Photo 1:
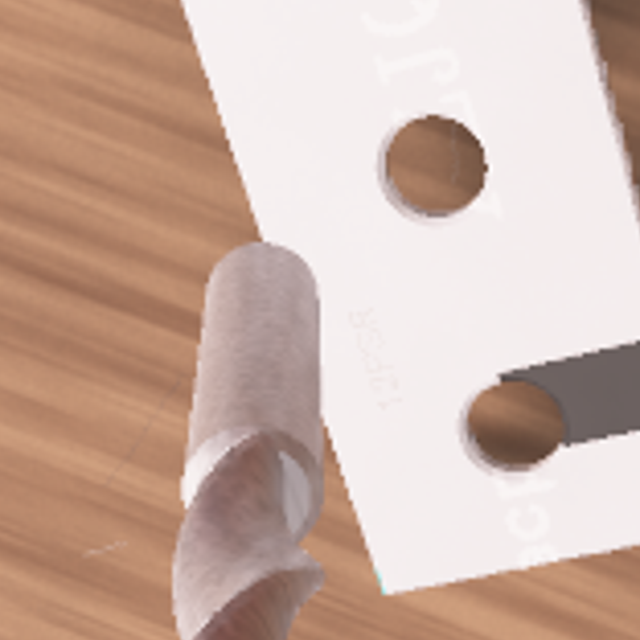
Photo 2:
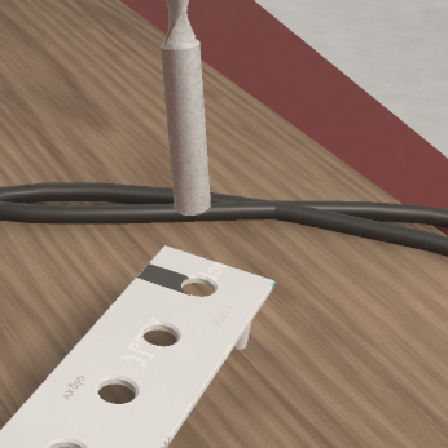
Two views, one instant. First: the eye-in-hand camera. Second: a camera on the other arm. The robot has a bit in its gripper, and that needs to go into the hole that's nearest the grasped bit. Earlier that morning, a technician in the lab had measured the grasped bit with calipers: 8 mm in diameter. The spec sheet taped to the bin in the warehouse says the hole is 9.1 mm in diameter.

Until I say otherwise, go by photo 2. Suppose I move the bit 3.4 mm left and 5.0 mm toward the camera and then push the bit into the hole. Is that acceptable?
Not yet. That move goes the wrong way. Swing the bit's tail end 12 deg right and 6 deg toward the camera, pivoting on its leading end. Move the bit 3.4 mm left and 5.0 mm away from the camera. Then slide it straight in.
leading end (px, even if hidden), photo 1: [262, 294]
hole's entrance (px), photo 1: [434, 169]
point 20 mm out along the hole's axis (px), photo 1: [391, 241]
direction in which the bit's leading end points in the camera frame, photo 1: [-0.01, -0.46, 0.89]
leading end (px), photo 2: [192, 209]
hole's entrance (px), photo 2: [160, 333]
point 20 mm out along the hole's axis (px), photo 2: [169, 267]
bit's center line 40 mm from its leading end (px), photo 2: [178, 27]
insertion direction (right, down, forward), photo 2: [-0.07, 0.79, 0.60]
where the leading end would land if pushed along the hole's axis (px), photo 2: [172, 347]
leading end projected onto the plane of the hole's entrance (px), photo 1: [370, 143]
